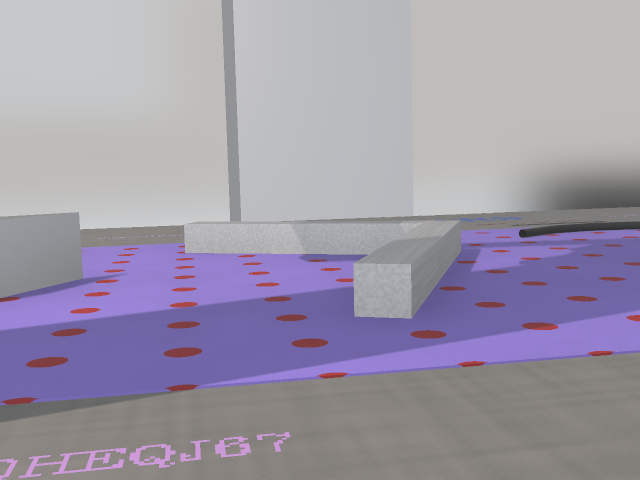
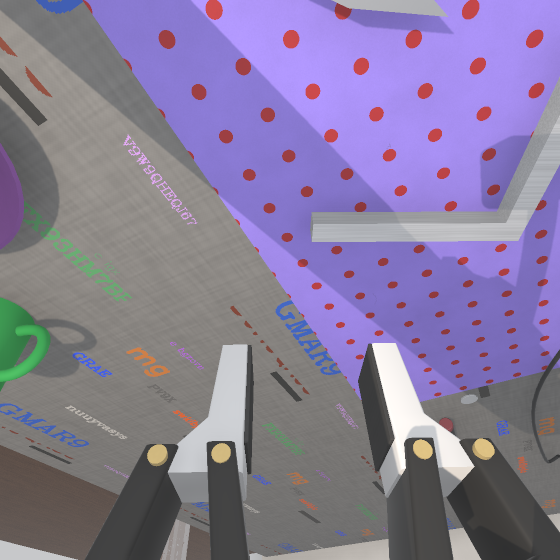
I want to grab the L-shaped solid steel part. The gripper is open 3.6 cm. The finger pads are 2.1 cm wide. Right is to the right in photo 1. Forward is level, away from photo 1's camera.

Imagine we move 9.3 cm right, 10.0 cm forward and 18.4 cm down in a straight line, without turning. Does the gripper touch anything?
Yes
